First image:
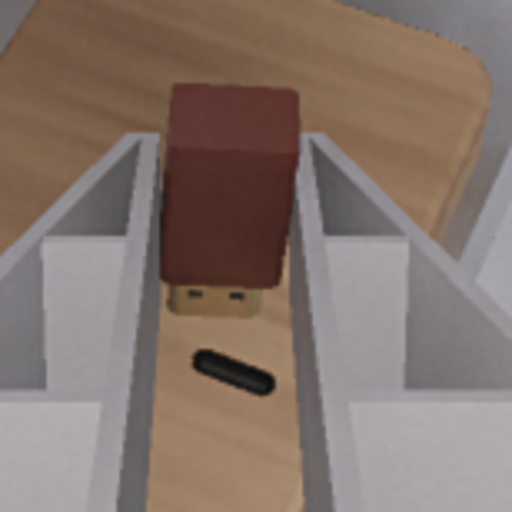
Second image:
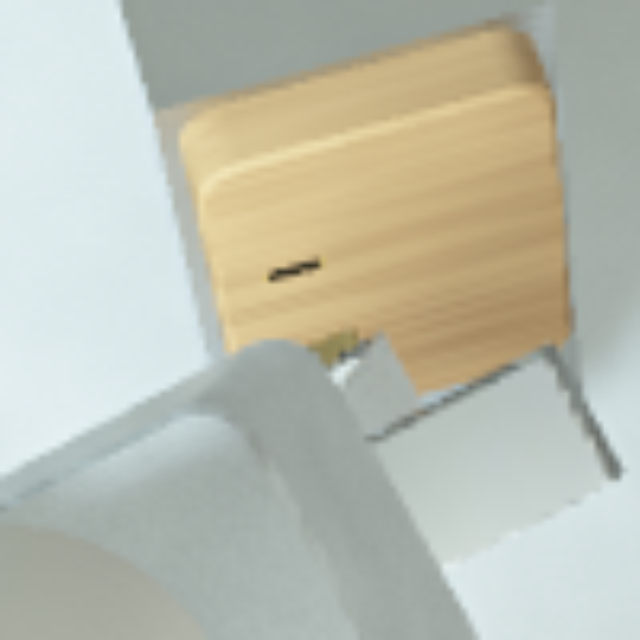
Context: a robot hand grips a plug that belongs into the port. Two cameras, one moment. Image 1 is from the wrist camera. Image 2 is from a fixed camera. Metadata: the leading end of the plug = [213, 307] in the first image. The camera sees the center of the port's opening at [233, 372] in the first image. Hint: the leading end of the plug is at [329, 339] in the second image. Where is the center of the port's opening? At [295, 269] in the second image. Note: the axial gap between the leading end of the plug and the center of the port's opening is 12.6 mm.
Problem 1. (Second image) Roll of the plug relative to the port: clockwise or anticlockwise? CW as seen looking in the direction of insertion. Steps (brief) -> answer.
Across its leading end, its midline runs from [303, 350] to [355, 327]
Matched to the port, that would run from [300, 347] to [358, 331]
So it's rolled about 24° anticlockwise
So: anticlockwise
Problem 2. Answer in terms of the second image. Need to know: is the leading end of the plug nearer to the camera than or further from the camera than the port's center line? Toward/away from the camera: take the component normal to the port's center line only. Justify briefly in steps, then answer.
The second image: leading end at [329, 339], port at [295, 269]
The first image: leading end at [213, 307], port at [233, 372]
Let g be the gap along the axis, d the offset away from the second image's camera, and s the offset to the right in the second image
s ≈ 1.5 mm
In the second image it looks 10.4 mm out along the axis: 0.87 g + 0.49 d = 10.4
In the first image it looks 5.7 mm out along the axis: 0.5 g + 0.82 d + 0.29 s = 5.7
Solving: g = 12.7 mm, d = -1.3 mm
So: nearer
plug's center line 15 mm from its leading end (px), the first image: [226, 194]
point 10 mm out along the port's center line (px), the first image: [234, 316]
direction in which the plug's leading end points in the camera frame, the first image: [-0.08, 0.68, 0.73]
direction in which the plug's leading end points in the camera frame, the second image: [-0.29, -0.89, 0.34]
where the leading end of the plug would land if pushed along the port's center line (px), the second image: [304, 261]
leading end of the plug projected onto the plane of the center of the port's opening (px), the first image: [212, 379]
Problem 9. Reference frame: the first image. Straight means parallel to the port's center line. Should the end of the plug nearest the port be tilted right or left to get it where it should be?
right
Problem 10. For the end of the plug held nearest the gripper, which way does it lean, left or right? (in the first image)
right
